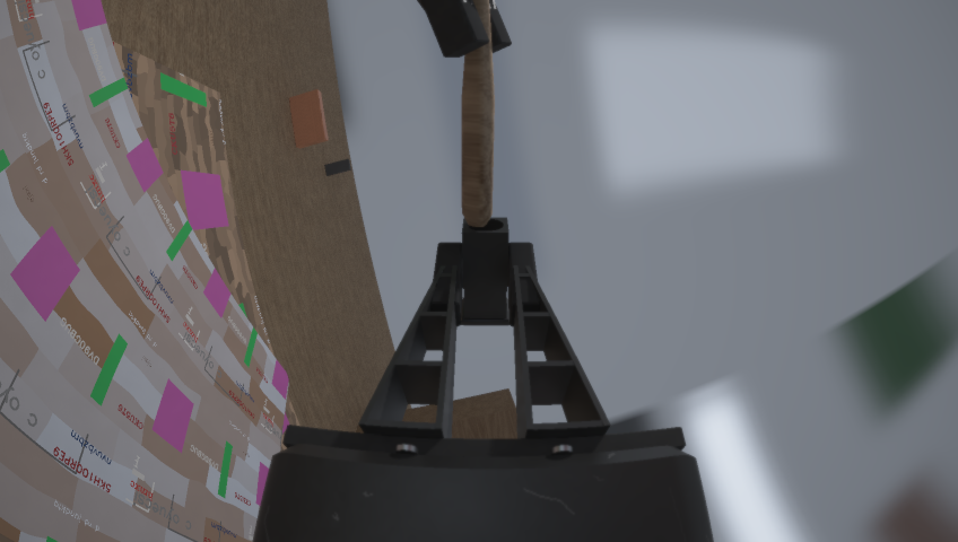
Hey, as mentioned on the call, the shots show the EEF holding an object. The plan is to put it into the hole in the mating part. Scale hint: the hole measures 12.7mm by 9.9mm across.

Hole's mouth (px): (485, 224)
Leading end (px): (476, 224)
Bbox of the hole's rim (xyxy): [467, 218, 503, 230]
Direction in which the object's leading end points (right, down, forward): [-0.01, 0.87, 0.49]
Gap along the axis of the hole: 0.2 mm
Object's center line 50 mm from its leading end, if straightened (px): (475, 77)
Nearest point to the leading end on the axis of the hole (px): (485, 224)
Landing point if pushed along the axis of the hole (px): (476, 224)

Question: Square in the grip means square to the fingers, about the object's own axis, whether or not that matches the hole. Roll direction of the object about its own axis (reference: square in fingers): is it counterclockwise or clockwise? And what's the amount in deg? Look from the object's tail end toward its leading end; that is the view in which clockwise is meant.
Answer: Clockwise, 1°

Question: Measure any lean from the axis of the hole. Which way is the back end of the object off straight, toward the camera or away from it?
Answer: Away from the camera, by 2°.

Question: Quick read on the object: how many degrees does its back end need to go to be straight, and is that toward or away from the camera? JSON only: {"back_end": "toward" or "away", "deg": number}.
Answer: {"back_end": "toward", "deg": 2}

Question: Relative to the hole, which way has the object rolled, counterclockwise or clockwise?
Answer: Clockwise

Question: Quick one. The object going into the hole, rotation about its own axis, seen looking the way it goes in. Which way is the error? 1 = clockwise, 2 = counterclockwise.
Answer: 1

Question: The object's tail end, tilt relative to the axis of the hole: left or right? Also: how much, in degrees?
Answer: Right, 1°
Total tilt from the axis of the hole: 2°
